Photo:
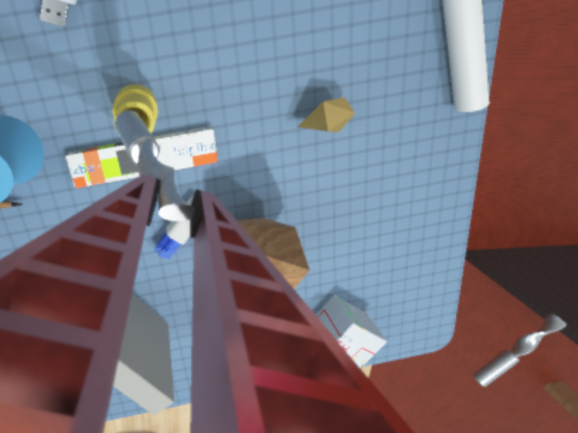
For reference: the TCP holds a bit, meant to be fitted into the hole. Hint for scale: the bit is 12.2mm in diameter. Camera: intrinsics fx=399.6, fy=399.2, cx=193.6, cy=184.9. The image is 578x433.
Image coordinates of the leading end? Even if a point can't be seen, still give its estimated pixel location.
[127, 122]
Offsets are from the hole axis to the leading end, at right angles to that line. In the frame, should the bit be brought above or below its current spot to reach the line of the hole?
Below
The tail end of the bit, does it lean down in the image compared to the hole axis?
yes
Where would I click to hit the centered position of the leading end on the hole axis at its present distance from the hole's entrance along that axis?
[134, 126]
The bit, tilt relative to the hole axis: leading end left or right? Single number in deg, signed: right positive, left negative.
-11.7
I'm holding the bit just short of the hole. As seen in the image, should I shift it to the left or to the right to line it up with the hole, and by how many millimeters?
To the right, 2.7 mm
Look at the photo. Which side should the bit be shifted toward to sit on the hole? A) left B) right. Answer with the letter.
B
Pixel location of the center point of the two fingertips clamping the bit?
[175, 193]
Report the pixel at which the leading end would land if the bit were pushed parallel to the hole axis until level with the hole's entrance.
[128, 117]
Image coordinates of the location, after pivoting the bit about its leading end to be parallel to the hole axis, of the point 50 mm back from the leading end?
[122, 158]
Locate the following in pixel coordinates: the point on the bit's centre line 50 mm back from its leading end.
[152, 165]
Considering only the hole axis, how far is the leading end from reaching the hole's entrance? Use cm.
Can't tell exactly from nearly end-on: about 0.00 to 1.20 cm. A look from the side would help.
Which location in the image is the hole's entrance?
[134, 121]
